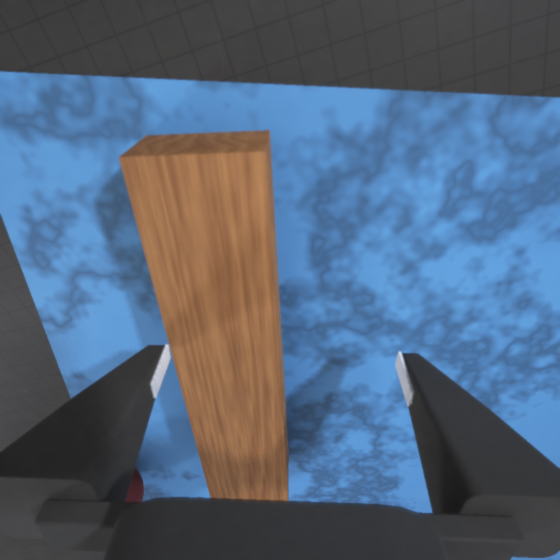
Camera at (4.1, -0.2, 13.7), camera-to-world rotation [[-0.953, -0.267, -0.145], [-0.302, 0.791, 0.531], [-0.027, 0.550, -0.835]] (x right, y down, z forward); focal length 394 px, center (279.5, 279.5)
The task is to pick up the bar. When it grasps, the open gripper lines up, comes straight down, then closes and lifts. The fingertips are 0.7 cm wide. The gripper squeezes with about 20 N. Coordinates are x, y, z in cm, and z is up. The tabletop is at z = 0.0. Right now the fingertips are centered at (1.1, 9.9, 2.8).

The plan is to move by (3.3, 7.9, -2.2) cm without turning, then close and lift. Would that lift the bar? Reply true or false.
false

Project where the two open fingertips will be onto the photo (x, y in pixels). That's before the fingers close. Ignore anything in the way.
(93, 411) and (258, 416)
